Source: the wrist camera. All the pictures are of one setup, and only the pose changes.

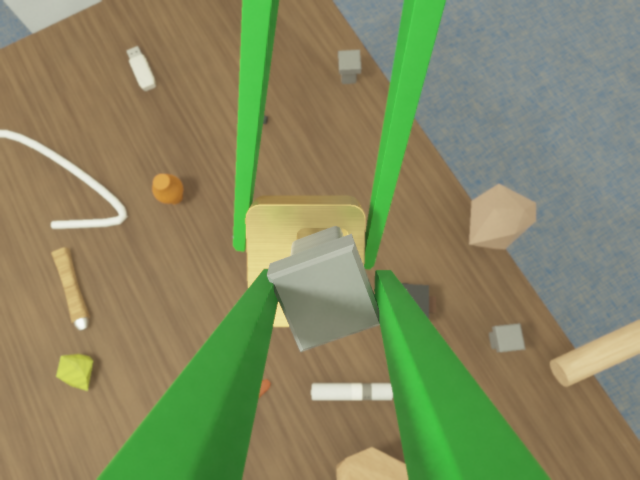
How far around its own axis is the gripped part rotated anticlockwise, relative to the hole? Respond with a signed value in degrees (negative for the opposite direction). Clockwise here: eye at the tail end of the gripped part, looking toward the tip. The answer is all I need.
21

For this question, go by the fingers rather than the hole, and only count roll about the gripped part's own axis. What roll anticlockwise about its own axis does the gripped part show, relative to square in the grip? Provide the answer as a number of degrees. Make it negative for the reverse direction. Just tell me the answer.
21

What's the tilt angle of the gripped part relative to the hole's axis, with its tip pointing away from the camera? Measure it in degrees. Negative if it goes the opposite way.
-2

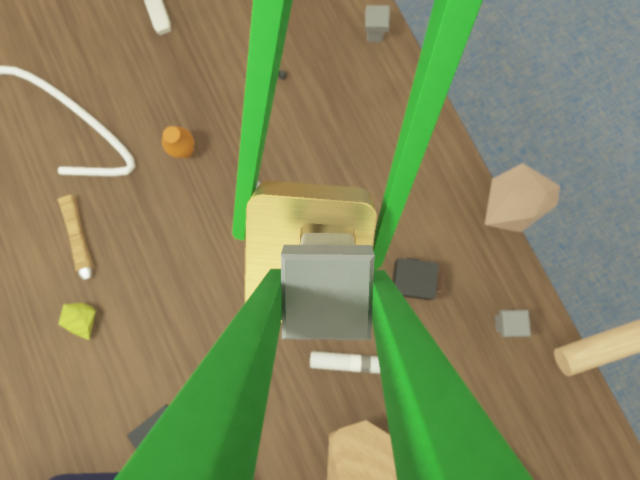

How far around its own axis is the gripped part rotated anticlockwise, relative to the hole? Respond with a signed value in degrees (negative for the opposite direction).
4

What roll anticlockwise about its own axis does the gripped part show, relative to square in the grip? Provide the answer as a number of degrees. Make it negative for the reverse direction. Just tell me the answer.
0

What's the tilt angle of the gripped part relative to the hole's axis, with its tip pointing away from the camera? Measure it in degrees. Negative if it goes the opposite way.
5
